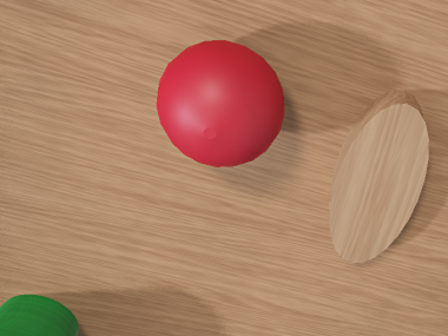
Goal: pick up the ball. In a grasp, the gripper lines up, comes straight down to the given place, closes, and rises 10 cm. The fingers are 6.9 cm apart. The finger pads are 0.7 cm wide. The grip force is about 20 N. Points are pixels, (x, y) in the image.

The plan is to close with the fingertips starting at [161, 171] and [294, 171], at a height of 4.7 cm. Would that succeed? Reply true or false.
false
